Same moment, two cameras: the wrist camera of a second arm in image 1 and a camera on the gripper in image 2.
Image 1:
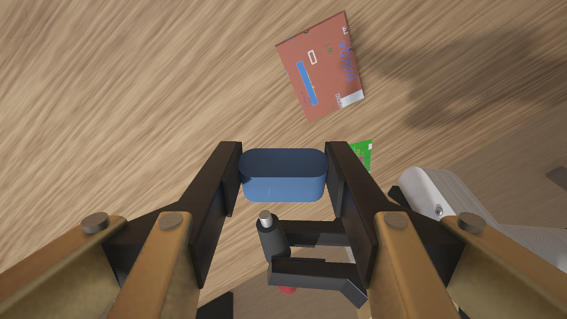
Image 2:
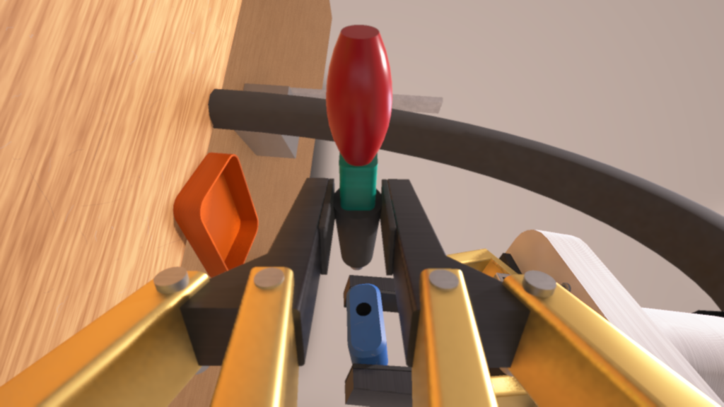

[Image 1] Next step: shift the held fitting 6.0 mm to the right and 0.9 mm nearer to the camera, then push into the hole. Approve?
No. Swing the held fitting's rear end 9° to the left and 7° further from the camera, pivoting on its tip. Then make that move, and push it straight in.
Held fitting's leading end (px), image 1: (264, 214)
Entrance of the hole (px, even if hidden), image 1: (277, 189)
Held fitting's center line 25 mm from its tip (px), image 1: (274, 244)
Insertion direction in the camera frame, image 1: [0.00, -0.69, -0.72]
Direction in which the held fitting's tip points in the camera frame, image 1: [-0.16, -0.75, -0.64]
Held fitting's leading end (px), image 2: (356, 264)
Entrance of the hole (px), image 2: (363, 309)
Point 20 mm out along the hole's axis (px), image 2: (358, 275)
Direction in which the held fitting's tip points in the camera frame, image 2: [-0.02, 0.68, 0.73]
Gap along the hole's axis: 19.1 mm
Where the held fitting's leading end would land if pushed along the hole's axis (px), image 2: (361, 296)
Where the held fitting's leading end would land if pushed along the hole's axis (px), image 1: (261, 188)
